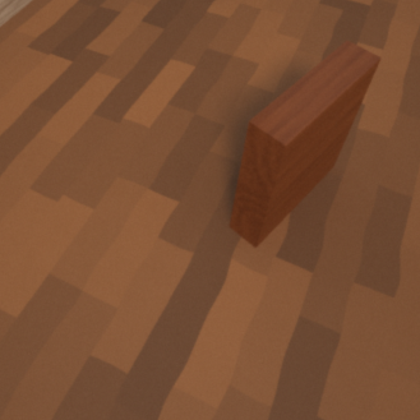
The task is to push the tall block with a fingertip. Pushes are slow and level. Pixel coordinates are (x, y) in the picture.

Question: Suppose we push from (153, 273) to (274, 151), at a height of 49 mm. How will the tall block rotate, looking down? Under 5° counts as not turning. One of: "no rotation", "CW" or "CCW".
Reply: no rotation
